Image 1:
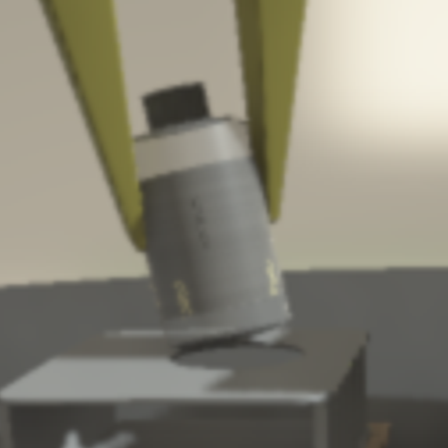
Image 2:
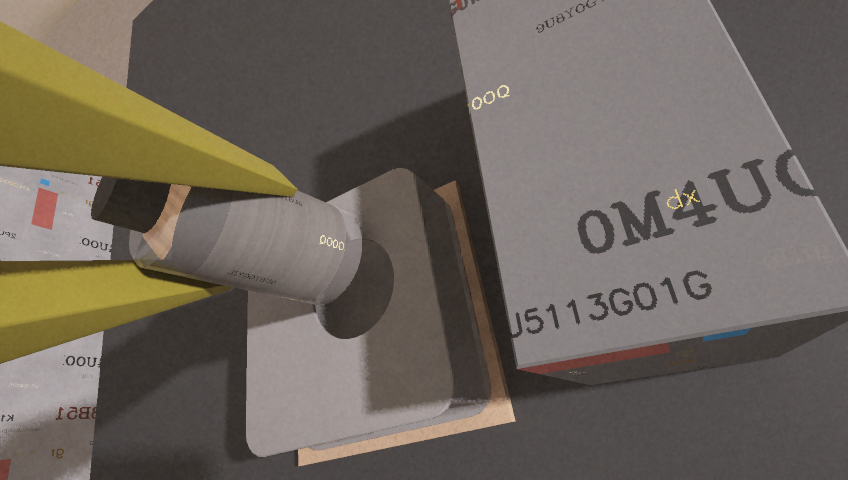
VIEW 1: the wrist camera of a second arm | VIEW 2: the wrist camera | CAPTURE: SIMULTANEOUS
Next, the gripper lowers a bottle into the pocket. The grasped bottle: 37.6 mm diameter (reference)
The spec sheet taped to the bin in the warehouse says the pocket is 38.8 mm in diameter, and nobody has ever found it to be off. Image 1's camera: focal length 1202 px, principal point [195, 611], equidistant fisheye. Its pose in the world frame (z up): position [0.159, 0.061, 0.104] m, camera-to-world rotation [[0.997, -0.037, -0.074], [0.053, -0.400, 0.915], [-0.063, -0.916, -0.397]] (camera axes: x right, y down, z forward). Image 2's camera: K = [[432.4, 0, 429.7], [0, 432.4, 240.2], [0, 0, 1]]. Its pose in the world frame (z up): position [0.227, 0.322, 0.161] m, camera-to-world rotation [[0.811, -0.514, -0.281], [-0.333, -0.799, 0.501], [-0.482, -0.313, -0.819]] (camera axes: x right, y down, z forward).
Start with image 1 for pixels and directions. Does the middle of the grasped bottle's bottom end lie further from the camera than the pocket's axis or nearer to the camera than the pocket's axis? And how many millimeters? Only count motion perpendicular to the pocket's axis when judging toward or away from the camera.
13.9 mm further
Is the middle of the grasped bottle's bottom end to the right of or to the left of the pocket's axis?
Left
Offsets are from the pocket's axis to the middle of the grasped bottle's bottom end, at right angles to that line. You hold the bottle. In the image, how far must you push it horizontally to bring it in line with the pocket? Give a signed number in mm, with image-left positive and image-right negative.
-2.0 mm
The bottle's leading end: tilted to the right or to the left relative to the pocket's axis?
Right
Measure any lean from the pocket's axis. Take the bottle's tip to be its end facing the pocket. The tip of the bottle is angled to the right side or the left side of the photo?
It is angled to the right side.
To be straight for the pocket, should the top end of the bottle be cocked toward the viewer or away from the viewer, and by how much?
Toward the viewer, 5°
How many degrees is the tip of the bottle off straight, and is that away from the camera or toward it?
5°, toward the camera
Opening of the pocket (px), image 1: [237, 354]
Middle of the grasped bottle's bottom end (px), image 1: [229, 335]
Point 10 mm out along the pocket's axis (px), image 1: [235, 320]
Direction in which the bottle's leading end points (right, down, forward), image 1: [0.22, 0.92, 0.31]
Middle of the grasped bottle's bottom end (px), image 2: [332, 258]
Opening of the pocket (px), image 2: [351, 287]
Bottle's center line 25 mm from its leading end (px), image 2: [275, 239]
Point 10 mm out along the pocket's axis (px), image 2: [333, 280]
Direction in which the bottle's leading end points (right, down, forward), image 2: [0.63, 0.28, 0.72]
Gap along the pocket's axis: 3.1 mm
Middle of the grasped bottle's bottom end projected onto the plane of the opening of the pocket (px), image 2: [337, 260]
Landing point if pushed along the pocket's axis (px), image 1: [229, 346]
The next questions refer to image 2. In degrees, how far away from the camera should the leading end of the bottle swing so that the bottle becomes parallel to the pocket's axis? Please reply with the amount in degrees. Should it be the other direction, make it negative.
10
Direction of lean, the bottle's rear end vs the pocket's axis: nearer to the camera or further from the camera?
Further
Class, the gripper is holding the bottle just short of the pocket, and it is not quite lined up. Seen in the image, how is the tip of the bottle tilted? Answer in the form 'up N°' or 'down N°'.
up 4°
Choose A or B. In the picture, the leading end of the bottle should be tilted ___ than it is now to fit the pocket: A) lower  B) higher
A
